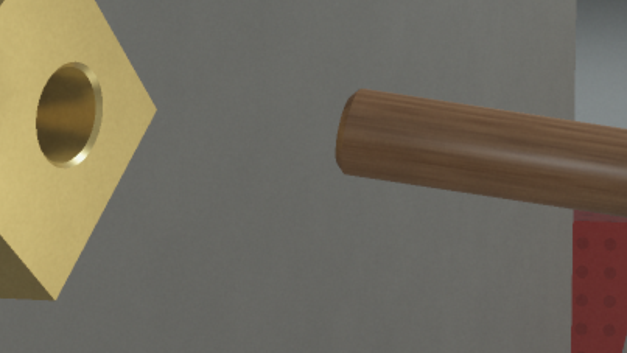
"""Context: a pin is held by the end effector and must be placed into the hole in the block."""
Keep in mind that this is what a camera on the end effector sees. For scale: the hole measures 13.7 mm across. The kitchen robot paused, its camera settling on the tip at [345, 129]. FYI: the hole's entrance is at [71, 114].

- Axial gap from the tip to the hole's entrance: 40 mm
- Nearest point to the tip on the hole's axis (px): [338, 121]
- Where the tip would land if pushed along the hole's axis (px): [83, 122]
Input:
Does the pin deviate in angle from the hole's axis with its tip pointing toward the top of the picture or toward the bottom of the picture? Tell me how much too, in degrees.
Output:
7° up
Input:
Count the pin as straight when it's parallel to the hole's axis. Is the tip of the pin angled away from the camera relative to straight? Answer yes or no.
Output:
no
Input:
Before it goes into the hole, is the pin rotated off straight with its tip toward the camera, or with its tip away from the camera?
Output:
It's rotated with its tip toward the camera.
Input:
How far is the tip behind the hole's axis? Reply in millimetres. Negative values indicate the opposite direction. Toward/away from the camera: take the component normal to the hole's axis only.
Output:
3
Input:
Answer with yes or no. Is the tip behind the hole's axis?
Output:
Yes
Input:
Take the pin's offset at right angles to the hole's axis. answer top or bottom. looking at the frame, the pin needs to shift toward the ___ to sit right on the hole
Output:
top
